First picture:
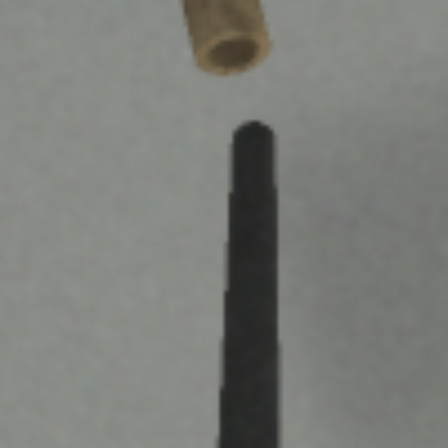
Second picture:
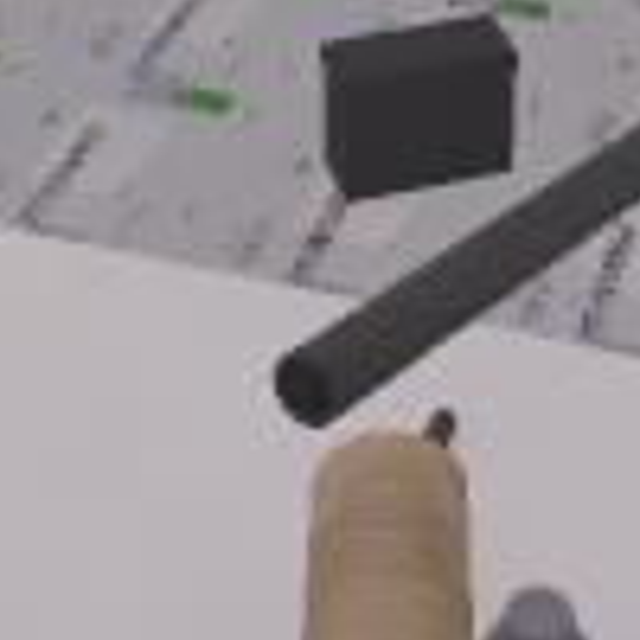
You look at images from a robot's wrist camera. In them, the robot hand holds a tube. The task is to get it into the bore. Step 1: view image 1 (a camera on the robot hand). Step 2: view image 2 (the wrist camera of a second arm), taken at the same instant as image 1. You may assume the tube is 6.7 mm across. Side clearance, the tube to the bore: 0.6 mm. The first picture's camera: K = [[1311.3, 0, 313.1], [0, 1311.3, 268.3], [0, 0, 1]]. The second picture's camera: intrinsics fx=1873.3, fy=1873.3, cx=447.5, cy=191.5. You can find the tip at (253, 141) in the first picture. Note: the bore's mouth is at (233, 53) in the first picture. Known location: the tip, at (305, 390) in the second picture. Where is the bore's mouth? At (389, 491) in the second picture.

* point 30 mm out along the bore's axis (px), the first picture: (274, 229)
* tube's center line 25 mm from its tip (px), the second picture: (471, 277)
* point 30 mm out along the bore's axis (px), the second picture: (393, 262)
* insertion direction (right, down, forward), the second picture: [0.02, 0.54, -0.84]
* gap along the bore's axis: 11.6 mm
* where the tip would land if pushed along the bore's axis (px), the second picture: (298, 488)
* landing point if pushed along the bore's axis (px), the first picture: (238, 76)
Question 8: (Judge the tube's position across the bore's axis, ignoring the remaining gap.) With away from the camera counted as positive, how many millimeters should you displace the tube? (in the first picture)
-6.8 mm
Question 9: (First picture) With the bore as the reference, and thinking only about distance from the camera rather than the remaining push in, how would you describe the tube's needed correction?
Closer to the camera
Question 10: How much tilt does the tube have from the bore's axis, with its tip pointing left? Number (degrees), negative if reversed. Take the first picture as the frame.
-6.6
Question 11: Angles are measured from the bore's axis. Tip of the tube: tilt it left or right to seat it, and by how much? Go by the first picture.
Left by 6.6°
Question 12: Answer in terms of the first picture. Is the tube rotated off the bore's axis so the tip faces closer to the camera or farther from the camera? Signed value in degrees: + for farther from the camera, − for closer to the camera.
34.4
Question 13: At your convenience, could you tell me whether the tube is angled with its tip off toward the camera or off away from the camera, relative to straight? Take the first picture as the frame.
Away
